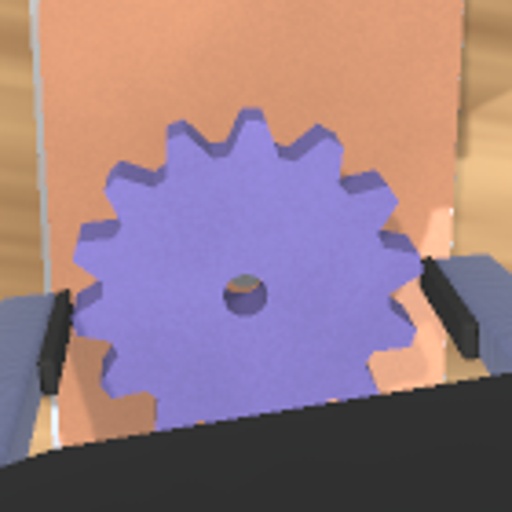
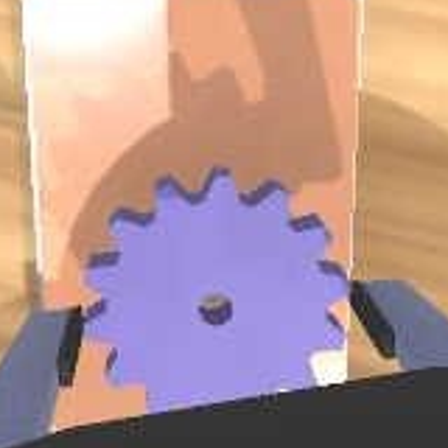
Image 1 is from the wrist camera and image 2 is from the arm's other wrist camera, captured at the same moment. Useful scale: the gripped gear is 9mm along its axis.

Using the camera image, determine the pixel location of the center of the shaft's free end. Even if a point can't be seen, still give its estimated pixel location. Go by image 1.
x=245, y=269

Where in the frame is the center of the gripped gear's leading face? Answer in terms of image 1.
x=241, y=273

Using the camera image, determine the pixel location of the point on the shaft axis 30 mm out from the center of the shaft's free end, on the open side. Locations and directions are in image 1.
x=262, y=355

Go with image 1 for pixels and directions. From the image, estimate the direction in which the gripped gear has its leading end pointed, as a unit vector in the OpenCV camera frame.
[0.02, -0.30, 0.95]

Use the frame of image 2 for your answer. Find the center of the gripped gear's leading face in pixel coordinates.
x=212, y=292

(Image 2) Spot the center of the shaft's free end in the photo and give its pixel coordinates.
x=208, y=290

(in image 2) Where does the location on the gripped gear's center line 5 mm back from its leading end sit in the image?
x=214, y=302

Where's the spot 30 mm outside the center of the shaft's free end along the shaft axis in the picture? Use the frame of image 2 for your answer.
x=220, y=356

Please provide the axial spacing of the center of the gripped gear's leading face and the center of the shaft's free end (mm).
1.5

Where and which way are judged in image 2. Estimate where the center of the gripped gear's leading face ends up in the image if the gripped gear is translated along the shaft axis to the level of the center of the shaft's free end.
x=212, y=290

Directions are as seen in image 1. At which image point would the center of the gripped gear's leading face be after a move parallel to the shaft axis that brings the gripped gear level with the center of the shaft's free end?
x=240, y=269

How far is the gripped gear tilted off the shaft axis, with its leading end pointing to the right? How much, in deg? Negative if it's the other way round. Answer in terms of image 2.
0
